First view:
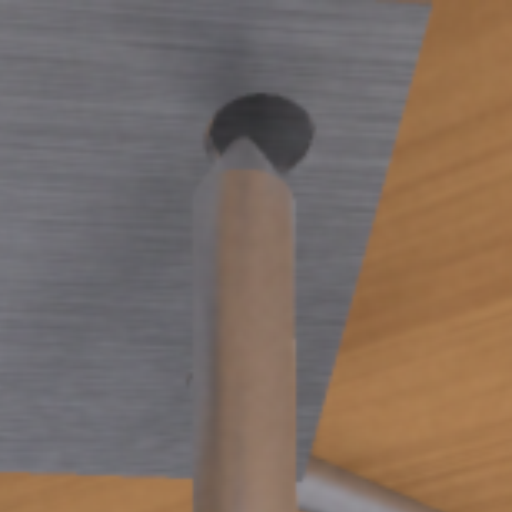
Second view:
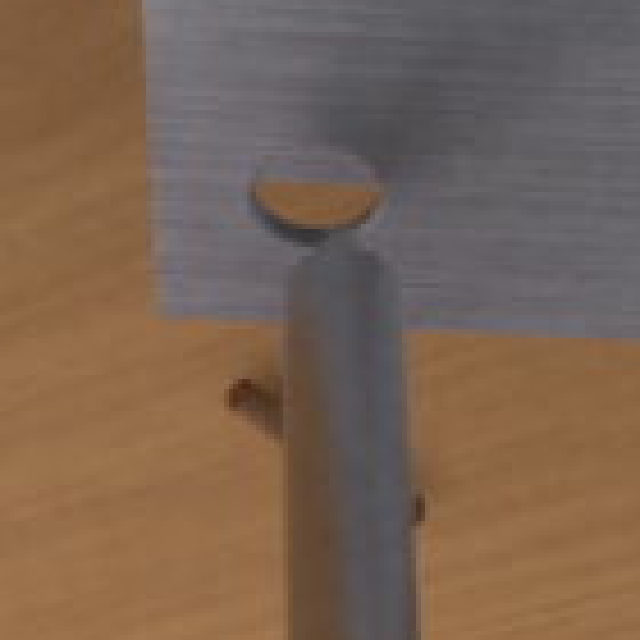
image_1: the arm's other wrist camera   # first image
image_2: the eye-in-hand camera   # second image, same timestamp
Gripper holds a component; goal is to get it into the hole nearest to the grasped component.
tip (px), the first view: (242, 145)
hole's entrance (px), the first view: (260, 141)
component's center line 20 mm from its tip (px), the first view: (243, 321)
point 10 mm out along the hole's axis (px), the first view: (262, 217)
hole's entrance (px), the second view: (317, 198)
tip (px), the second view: (340, 242)
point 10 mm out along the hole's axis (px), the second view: (318, 294)
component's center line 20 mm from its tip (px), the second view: (345, 415)
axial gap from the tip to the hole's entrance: 2.8 mm
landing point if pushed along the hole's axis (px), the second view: (339, 216)
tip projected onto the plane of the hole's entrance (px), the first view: (242, 124)

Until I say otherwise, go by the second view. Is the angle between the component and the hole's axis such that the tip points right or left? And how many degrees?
1° left

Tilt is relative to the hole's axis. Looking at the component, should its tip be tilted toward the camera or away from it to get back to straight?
toward

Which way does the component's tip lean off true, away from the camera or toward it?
Away

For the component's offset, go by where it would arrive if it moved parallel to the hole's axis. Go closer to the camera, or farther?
Closer.

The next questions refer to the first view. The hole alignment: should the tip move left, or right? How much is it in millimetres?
2.0 mm right

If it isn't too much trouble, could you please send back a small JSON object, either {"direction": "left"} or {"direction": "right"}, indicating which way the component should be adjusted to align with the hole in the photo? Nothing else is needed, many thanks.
{"direction": "right"}
